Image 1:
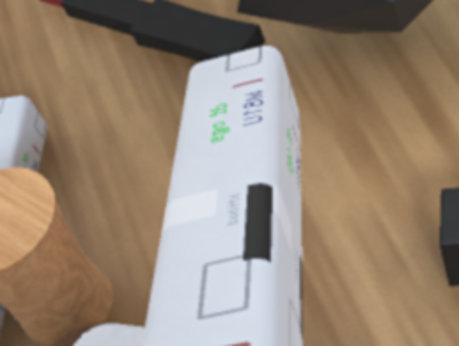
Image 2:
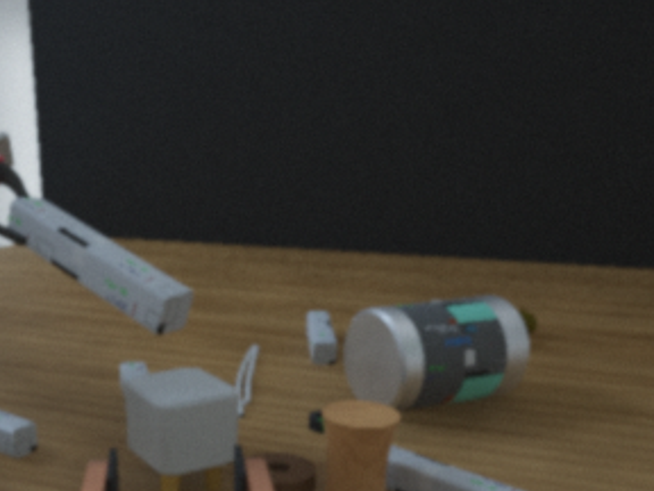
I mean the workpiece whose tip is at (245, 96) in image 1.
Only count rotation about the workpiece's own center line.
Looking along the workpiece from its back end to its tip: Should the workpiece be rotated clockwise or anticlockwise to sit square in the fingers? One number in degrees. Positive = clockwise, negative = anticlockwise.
16
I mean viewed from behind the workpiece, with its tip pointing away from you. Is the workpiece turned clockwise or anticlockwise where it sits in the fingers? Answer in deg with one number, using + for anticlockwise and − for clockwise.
16
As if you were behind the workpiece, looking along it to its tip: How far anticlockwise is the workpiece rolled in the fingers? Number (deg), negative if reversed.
16
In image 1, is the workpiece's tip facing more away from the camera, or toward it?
away
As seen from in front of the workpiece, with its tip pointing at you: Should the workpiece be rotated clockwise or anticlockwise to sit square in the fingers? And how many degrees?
anticlockwise, 16 deg
